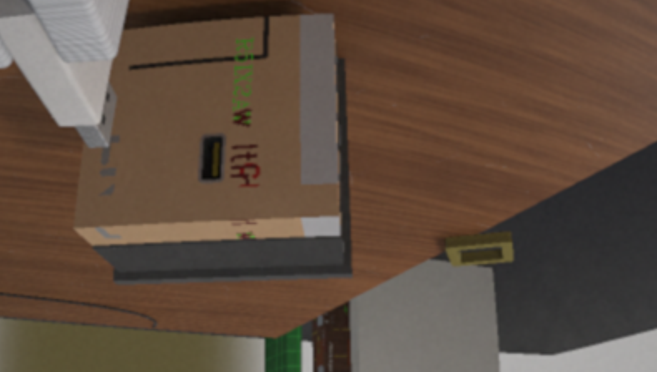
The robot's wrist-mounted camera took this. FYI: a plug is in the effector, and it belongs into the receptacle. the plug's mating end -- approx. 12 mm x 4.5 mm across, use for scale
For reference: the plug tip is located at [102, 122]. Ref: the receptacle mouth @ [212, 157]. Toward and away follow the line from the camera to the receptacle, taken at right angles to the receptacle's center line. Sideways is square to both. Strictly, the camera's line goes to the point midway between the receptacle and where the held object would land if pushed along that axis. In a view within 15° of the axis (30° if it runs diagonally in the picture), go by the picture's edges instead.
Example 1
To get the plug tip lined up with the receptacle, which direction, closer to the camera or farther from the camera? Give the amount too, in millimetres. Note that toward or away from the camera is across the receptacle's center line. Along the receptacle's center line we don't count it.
Farther, 1 mm
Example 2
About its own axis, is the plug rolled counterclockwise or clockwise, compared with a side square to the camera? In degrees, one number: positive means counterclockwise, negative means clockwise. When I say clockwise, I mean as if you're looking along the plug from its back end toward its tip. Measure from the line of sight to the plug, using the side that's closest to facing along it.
-34
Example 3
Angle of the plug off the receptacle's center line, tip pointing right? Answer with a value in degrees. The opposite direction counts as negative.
-3
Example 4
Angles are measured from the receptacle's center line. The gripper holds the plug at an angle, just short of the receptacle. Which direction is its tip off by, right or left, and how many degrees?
Left, 3 degrees
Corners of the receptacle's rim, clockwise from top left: [203, 137], [223, 135], [221, 179], [201, 180]
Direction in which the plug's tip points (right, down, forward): [-0.02, 0.25, 0.97]
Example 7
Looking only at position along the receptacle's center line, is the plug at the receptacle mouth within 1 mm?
No
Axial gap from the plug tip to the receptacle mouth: 39 mm
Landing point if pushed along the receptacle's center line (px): [154, 194]
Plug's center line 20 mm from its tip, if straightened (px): [67, 70]
